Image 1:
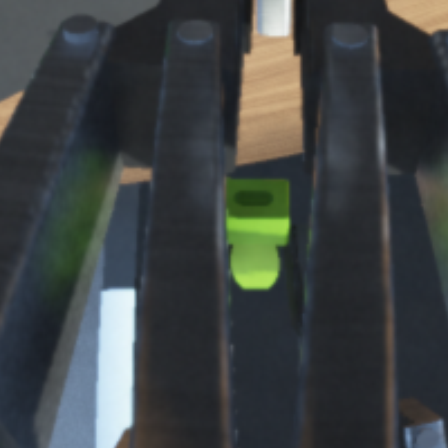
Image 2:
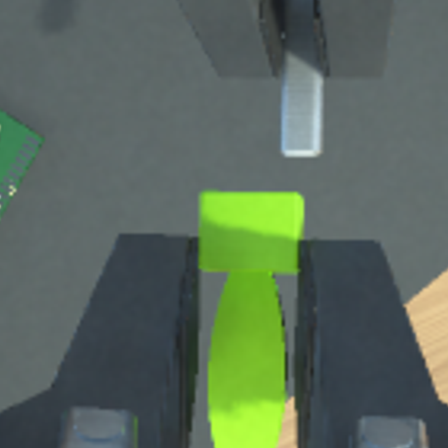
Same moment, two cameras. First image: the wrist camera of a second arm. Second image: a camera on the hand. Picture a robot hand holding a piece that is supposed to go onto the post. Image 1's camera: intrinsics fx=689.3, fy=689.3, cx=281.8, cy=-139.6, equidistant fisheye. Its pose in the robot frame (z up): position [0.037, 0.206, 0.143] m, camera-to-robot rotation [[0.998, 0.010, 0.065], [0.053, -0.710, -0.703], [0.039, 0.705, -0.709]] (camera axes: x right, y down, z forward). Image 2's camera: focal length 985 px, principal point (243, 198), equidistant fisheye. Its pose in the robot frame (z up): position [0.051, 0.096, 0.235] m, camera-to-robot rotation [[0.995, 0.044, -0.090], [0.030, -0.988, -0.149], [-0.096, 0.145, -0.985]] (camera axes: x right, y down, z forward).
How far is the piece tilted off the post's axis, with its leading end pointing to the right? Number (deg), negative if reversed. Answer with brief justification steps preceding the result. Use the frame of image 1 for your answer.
Leading end at (253, 198)
30 mm back along its center line: (255, 268)
If it were straight, that would be at (255, 268)
The difference has a component of 0.0 px to the right
At about 4.52 px/mm, that's 0.0 / 4.52 = 0.0 mm
Its rear end leans asin(0.0 / 30) = 0° that way
Answer: 0
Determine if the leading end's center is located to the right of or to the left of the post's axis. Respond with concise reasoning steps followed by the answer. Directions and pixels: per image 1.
Leading end at (253, 198), post at (273, 32)
Gap along the axis ≈ 11.8 mm
Pushed straight on, it lands at (252, 162)
Its miss has a component of 20.8 px to the left
Scale that way ≈ 5.13 px/mm
Offset = 20.8 / 5.13 = 4.1 mm
Answer: Left
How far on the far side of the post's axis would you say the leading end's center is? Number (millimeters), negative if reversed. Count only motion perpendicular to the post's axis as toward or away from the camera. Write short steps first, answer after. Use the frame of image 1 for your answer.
Image 1: leading end at (253, 198), post at (273, 32)
Image 2: leading end at (253, 196), post at (300, 155)
Let g be the gap along the axis, d the offset away from image 1's camera, and s the offset to the right in image 1
s ≈ -4.1 mm
In image 1 it looks 32.3 mm out along the axis: 0.73 g - 0.68 d - 0.01 s = 32.3
In image 2 it looks 5.6 mm out along the axis: 0.98 g + 0.17 d - 0.01 s = 5.6
Solving: g = 11.7 mm, d = -34.9 mm
Answer: -34.9
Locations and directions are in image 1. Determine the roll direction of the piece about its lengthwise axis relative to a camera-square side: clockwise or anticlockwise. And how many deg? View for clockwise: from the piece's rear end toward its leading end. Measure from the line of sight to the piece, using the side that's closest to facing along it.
3° anticlockwise
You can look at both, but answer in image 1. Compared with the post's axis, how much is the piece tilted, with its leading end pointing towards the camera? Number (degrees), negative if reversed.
0
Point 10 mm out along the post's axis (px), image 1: (273, 65)
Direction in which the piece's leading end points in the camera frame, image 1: [0.02, -0.88, -0.48]
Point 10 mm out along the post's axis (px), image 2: (298, 213)
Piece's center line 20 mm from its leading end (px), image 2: (249, 343)
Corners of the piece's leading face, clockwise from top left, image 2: (199, 190), (299, 191), (305, 201), (211, 200)
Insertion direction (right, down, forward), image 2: [0.03, -0.99, 0.13]
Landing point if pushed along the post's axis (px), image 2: (256, 111)
